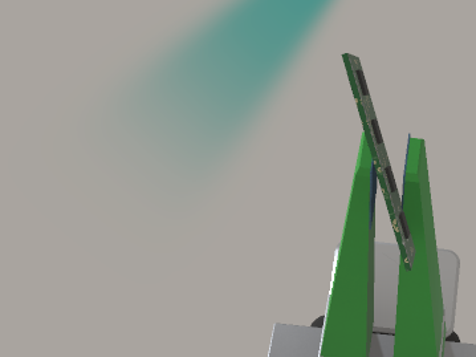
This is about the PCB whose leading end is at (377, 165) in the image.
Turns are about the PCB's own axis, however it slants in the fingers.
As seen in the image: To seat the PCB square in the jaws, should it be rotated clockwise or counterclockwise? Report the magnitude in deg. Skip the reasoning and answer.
22° clockwise

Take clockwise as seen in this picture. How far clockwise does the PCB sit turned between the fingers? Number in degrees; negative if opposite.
-22

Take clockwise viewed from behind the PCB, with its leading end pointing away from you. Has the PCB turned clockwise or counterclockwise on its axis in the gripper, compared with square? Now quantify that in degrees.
22° clockwise

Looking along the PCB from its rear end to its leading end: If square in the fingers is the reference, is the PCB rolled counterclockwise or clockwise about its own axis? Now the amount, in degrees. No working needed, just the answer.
22° clockwise
